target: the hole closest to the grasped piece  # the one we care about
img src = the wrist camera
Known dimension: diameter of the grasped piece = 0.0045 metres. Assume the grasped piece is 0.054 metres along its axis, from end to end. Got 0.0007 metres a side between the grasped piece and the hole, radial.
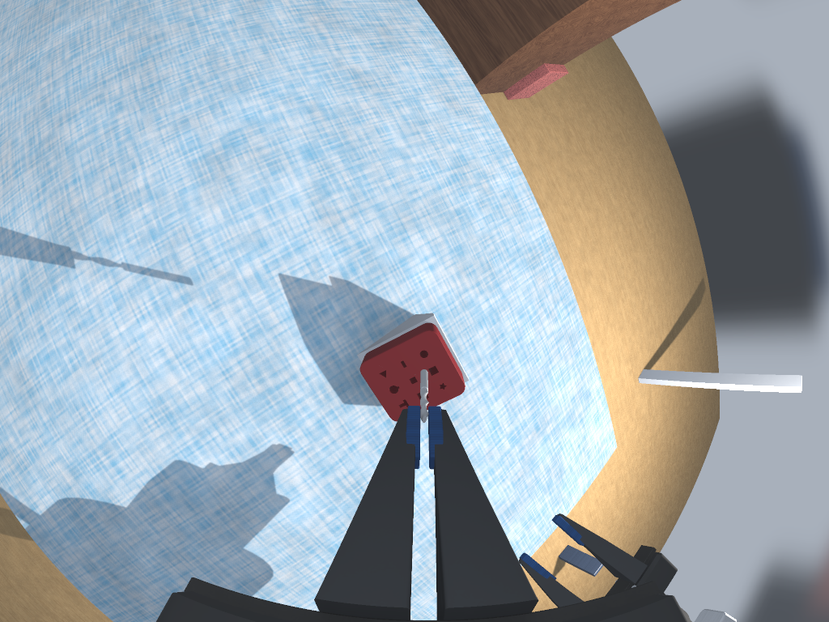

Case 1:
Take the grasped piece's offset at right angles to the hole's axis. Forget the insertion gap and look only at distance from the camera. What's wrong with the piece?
Too close to the camera.
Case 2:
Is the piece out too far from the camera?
No
